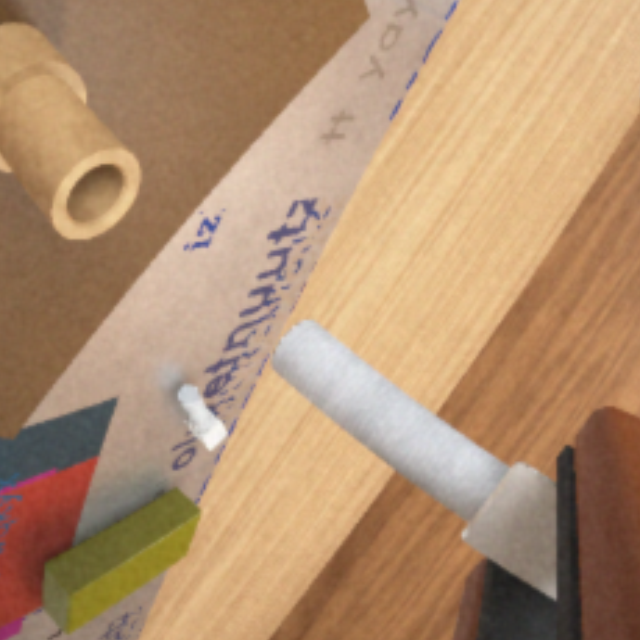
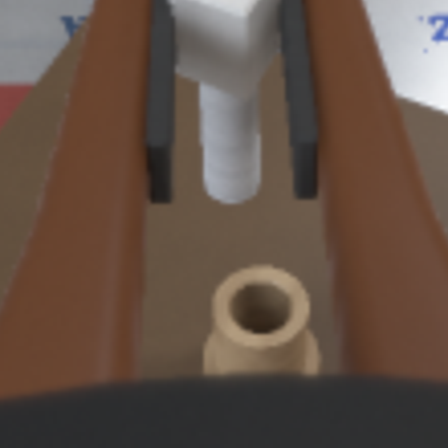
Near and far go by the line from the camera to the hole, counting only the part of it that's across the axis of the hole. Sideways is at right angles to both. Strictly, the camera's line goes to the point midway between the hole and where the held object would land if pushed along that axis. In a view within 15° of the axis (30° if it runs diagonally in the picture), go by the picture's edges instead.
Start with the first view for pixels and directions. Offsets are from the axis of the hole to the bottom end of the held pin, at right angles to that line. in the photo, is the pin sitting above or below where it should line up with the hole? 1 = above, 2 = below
1

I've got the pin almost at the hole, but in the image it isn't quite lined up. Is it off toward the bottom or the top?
top

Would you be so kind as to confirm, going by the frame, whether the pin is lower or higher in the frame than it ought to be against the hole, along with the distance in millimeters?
Higher, 3.7 mm
